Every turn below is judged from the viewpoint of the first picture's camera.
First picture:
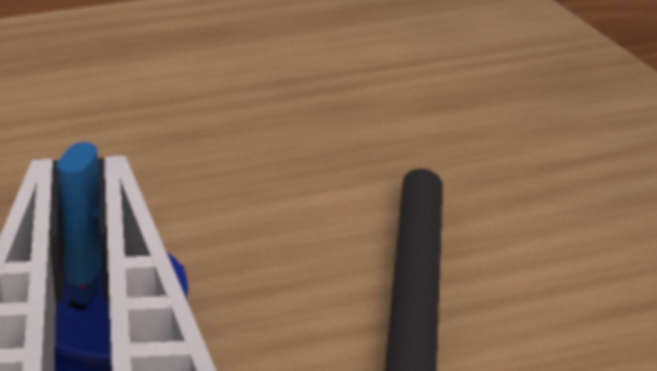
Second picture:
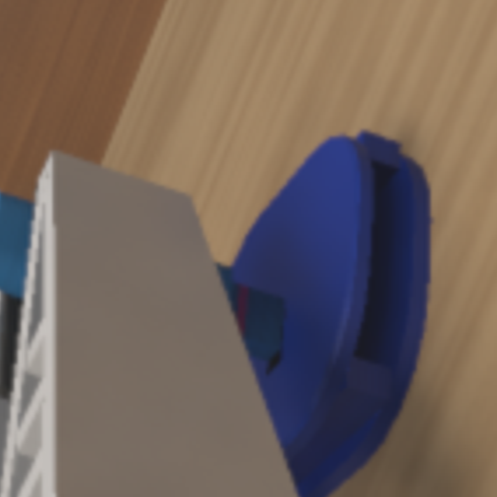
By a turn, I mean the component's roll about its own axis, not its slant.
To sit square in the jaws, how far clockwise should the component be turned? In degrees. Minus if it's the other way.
-25
